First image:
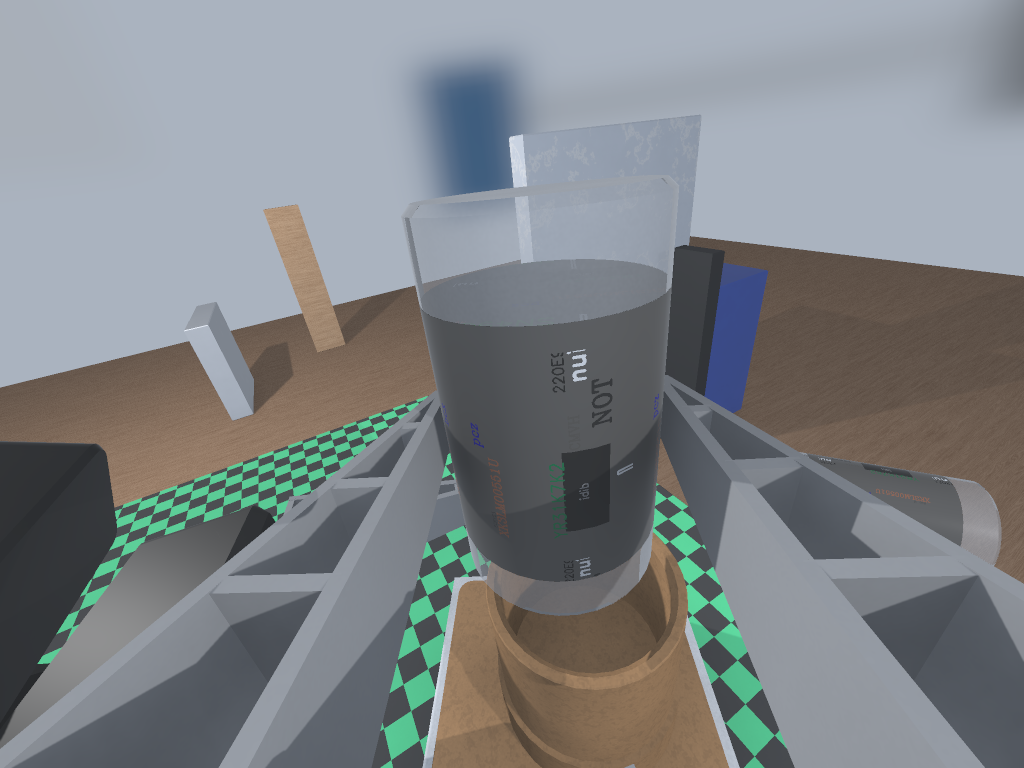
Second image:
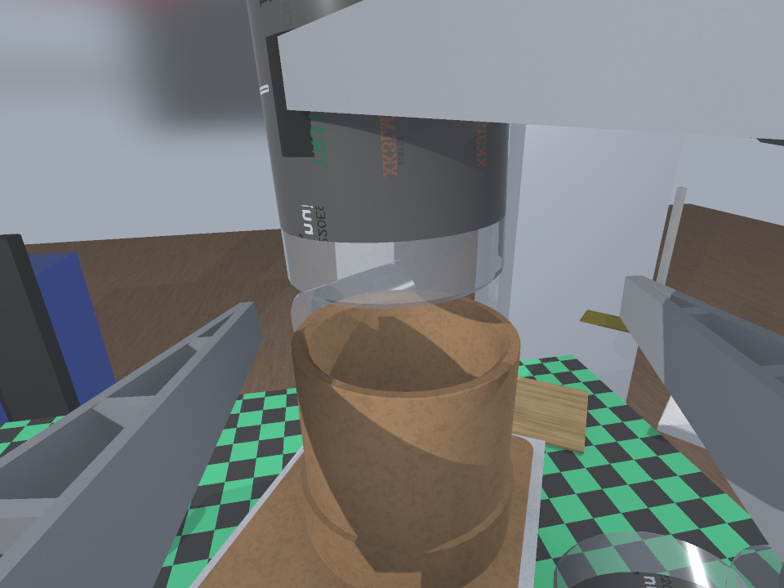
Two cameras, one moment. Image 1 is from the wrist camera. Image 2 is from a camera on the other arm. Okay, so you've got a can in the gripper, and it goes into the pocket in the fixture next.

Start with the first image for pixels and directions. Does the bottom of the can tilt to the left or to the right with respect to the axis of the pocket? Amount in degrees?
Left, 0.4 degrees
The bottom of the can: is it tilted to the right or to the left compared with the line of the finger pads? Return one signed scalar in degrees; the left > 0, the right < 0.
0.0
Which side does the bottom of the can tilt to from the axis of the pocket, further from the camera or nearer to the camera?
Nearer
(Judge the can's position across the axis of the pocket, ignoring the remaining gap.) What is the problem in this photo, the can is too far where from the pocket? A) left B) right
A
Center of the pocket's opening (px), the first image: (582, 577)
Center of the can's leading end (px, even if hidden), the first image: (558, 535)
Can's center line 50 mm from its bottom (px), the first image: (549, 403)
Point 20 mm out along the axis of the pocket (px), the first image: (580, 539)
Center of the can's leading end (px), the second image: (395, 270)
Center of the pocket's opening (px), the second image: (405, 331)
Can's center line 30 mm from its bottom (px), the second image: (389, 156)
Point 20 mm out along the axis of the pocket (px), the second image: (404, 270)
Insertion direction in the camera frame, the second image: [0.02, 0.93, 0.38]
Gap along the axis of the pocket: 22.4 mm
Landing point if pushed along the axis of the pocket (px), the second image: (397, 341)
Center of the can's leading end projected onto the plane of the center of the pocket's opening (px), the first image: (562, 578)
